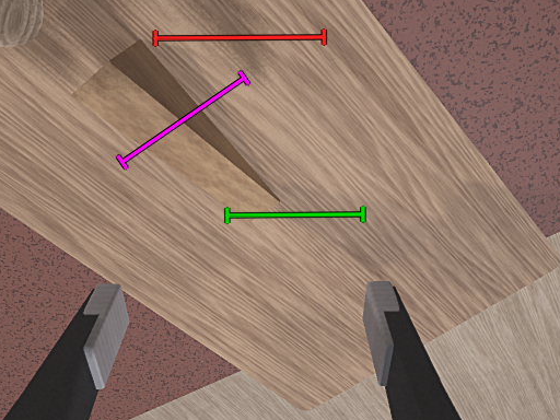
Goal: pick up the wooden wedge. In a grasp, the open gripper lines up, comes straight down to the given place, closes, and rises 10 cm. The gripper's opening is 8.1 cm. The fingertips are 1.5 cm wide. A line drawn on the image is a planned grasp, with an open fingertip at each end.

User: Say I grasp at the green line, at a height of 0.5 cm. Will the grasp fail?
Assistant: Yes
